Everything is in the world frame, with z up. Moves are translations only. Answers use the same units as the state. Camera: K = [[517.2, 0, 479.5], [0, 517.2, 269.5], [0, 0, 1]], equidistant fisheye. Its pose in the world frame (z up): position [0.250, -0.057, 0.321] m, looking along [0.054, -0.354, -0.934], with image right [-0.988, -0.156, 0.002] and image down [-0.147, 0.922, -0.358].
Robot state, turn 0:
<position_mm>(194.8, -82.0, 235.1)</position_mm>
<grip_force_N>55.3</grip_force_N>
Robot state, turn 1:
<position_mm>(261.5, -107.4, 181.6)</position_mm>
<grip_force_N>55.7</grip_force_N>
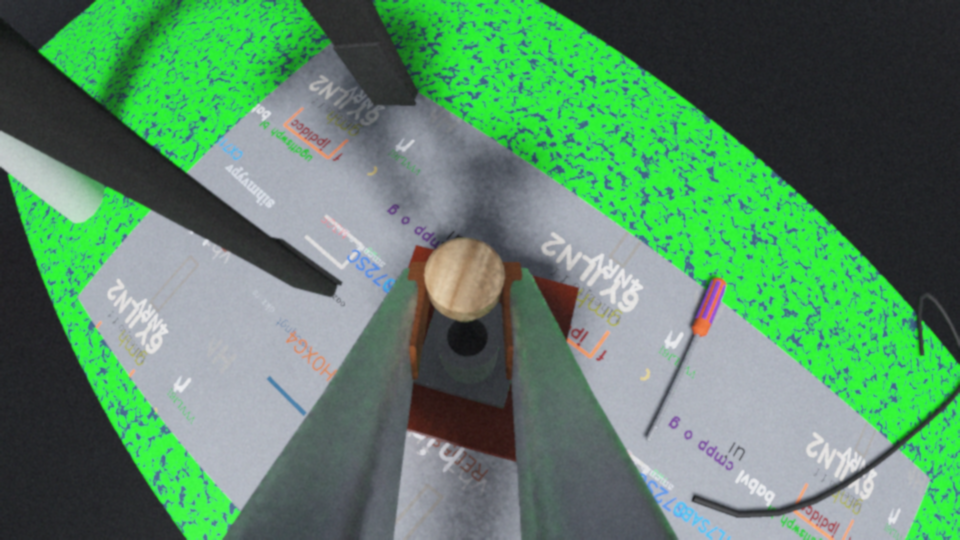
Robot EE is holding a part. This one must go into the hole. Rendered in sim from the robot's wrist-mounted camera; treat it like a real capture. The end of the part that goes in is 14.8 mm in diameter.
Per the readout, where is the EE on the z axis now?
181.6

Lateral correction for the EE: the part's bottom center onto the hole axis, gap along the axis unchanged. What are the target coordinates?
(261.3, -106.5, 181.6)

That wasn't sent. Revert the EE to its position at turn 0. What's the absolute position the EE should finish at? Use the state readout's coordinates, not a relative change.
(194.8, -82.0, 235.1)

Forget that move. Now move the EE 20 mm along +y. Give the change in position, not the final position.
(0.0, 20.0, 0.0)
